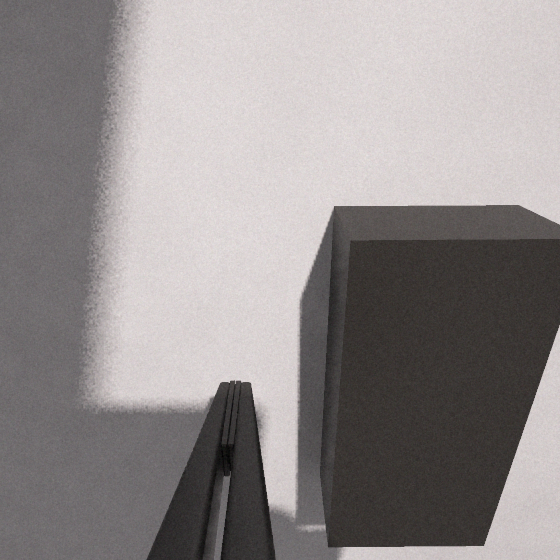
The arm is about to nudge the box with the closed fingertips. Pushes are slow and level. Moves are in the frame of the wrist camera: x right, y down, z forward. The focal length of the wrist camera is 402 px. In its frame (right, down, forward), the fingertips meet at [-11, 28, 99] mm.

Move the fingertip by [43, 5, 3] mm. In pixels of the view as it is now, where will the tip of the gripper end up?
[405, 412]

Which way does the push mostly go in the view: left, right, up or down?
right

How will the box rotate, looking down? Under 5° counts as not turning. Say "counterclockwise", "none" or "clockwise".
none

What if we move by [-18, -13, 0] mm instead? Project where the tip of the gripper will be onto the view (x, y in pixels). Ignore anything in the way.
[165, 341]

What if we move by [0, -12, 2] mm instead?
[237, 346]

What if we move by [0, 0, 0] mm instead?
[237, 395]
